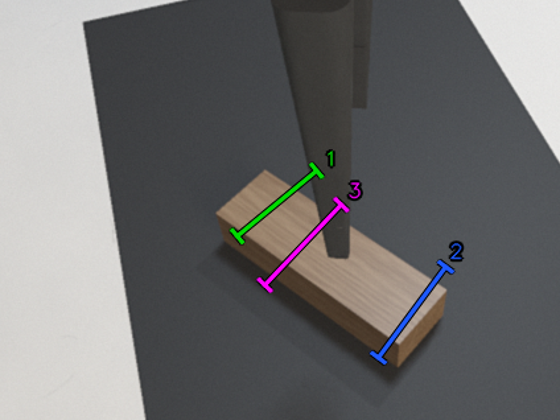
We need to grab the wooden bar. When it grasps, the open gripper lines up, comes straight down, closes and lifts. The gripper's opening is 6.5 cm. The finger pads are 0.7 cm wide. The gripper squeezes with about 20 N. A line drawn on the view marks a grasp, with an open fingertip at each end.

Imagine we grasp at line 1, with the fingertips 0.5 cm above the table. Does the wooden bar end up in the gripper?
No
